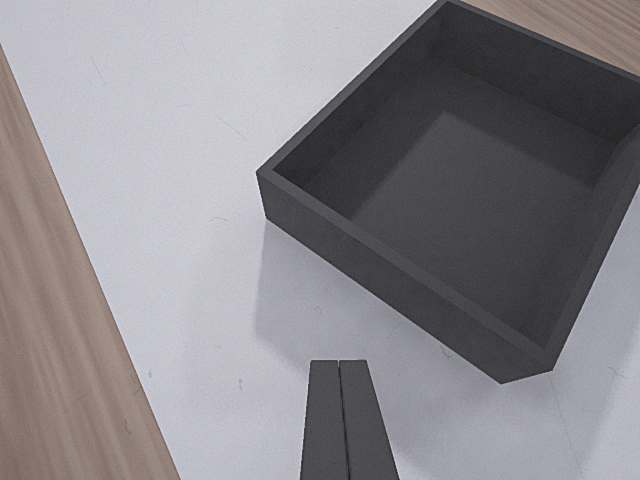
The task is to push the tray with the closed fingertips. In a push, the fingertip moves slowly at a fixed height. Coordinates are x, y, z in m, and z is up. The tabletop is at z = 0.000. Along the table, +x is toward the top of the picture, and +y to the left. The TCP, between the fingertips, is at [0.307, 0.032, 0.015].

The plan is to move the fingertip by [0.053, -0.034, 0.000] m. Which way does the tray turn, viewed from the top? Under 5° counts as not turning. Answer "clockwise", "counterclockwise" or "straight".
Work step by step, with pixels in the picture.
The push goes from [338, 375] to [426, 223].
In the picture, it goes mostly up.
The center of mass is at [463, 166]. Projected to the push's height, it's at [467, 158].
The push's line passes through the center of mass.
Pushing up, through the center of mass, slides it with almost no turn.
Answer: straight
